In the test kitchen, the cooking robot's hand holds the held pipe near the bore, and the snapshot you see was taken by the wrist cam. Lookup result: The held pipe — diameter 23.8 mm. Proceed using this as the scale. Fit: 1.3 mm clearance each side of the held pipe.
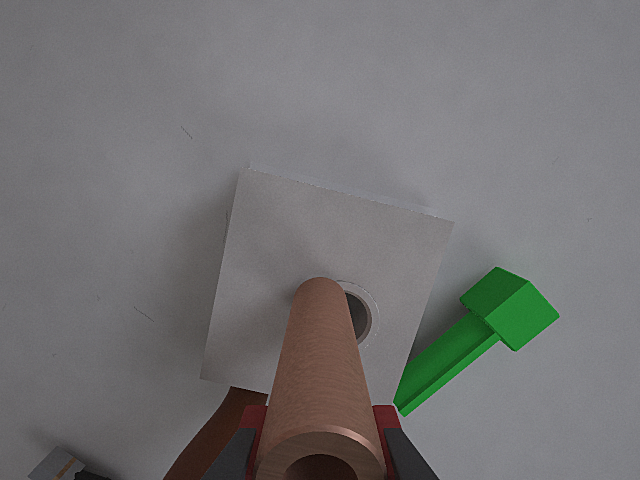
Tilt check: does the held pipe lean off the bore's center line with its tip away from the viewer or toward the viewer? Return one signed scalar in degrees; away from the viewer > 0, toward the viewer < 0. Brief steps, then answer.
If it were straight, the held pipe would be seen about 23° from end-on
It's seen about 23° from end-on
Its rear end leans 23 - 23 = 0°
=> 0
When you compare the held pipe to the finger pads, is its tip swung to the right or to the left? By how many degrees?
0°
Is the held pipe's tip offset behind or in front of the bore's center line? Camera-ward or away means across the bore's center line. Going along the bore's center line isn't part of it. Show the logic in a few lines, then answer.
Tip at [319, 302], bore at [338, 321]
Gap along the axis ≈ 0.1 mm
Pushed straight in, it lands at [319, 302]
Its miss has a component of 19.8 px toward the viewer
Scale that way ≈ 2.09 px/mm
Offset = 19.8 / 2.09 = 9.5 mm
=> in front
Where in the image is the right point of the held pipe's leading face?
[346, 300]
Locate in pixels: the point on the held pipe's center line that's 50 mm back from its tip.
[319, 378]
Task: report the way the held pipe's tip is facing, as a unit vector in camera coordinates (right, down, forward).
[0.00, -0.19, 0.98]
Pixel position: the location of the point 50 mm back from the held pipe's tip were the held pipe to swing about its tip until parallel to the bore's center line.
[319, 378]
